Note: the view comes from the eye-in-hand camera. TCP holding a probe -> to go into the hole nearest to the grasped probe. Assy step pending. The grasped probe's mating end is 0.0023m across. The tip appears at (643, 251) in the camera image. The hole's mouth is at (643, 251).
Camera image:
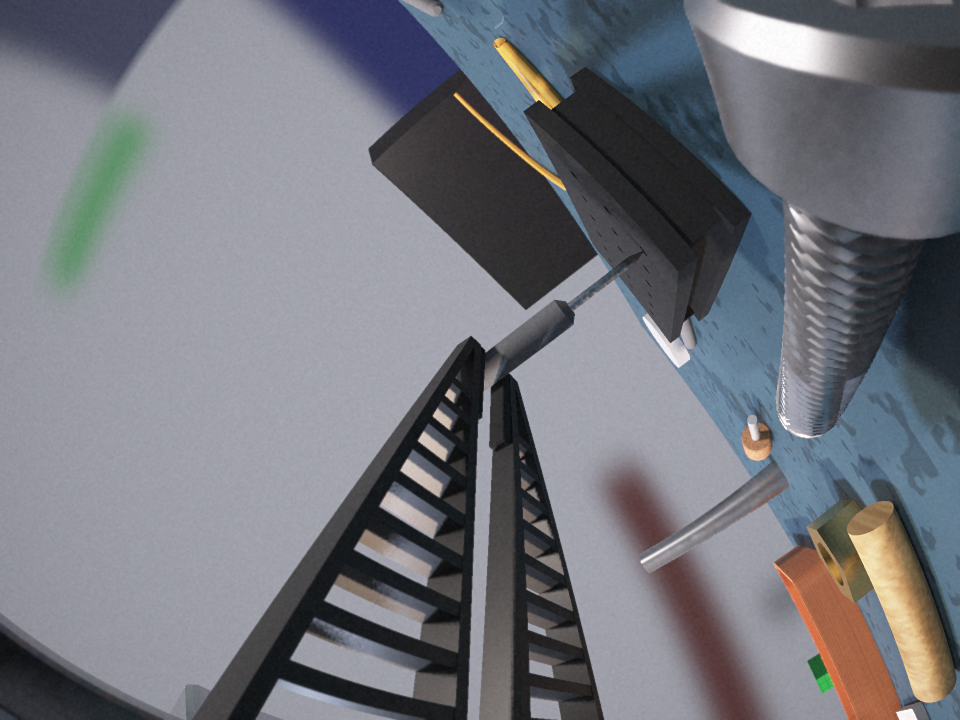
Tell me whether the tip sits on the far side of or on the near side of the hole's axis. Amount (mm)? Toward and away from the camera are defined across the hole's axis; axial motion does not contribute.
0.0 mm
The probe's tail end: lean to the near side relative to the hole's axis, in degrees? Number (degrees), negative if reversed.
0
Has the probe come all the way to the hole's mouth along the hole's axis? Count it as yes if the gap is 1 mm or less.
yes
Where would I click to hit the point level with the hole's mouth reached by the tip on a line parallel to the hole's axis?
(643, 251)
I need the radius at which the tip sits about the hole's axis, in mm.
0.0 mm
